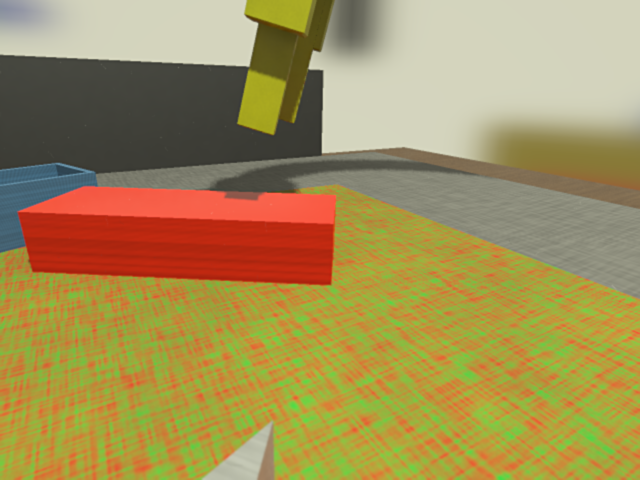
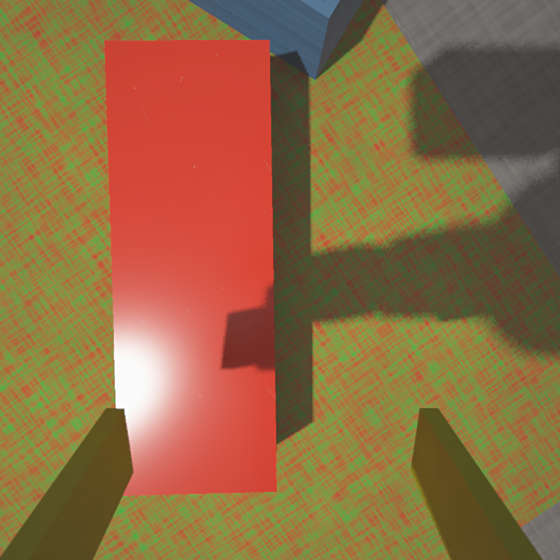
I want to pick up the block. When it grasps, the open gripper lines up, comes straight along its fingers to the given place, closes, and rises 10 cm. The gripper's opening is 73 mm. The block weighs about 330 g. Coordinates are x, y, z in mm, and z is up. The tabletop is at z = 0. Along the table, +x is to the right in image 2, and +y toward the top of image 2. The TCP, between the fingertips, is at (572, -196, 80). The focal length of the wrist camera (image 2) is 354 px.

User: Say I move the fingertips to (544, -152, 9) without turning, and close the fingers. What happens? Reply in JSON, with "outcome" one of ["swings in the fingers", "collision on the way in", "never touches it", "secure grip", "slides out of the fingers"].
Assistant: {"outcome": "secure grip"}

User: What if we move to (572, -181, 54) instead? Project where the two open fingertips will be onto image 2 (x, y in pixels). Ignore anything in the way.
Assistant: (162, 355) and (383, 356)

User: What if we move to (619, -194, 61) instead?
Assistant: (306, 403) and (538, 403)

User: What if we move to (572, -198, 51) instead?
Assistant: (165, 404) and (380, 404)
